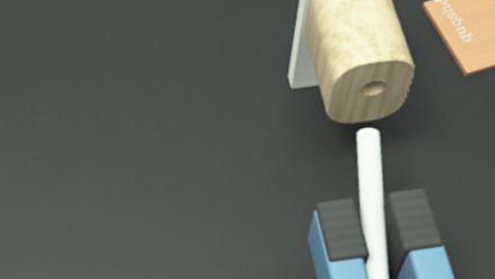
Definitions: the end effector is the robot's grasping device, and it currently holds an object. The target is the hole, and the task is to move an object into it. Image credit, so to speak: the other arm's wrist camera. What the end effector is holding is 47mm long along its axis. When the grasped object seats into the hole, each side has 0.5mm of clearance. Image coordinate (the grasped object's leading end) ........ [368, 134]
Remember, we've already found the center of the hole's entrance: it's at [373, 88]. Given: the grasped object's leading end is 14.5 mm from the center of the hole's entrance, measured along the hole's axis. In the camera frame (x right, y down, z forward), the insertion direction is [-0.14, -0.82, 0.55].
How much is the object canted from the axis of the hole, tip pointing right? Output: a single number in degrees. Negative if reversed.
11
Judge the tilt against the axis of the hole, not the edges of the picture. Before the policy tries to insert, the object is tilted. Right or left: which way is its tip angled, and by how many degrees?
Right, 11 degrees
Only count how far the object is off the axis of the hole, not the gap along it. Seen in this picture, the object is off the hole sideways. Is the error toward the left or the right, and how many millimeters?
Toward the left, 5.0 mm
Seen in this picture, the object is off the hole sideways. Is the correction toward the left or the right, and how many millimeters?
Toward the right, 5.0 mm
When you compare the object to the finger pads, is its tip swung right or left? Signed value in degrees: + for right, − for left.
12
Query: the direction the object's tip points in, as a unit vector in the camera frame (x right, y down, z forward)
[0.06, -0.84, 0.55]
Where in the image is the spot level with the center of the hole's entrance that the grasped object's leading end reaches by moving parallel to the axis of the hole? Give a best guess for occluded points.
[355, 90]
